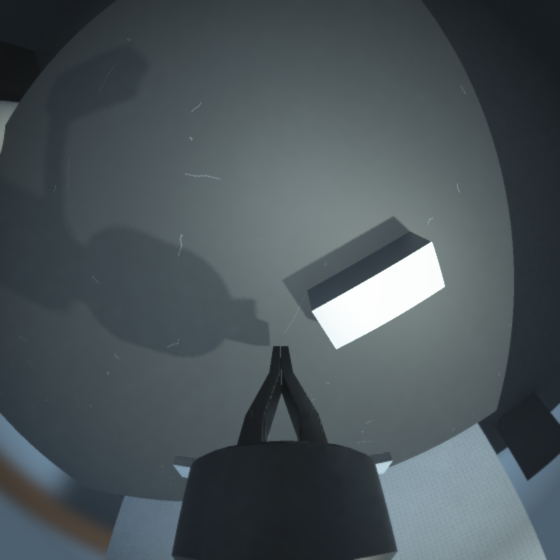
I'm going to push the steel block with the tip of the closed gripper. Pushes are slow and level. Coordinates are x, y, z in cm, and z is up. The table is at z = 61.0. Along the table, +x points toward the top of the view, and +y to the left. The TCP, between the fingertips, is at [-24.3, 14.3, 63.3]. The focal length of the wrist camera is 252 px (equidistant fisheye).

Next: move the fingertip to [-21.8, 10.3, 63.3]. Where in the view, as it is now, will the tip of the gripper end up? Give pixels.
[341, 327]

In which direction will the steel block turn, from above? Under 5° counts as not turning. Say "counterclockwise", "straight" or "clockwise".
straight
